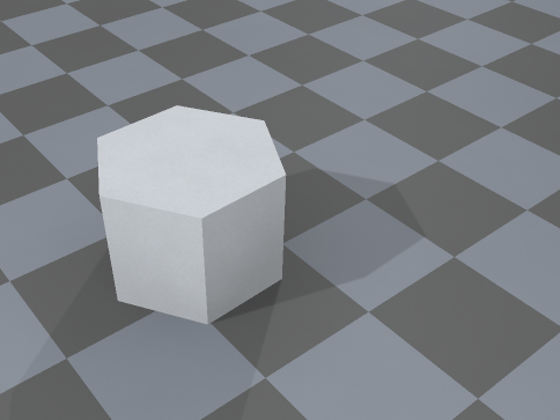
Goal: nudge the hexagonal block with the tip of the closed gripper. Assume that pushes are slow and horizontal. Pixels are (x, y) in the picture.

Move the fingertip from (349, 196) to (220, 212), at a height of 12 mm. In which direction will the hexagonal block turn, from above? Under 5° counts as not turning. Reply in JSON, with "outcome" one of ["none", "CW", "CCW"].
{"outcome": "CCW"}

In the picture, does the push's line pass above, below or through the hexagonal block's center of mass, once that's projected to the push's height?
Above it

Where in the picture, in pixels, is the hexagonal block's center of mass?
(191, 209)

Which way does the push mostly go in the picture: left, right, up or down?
left
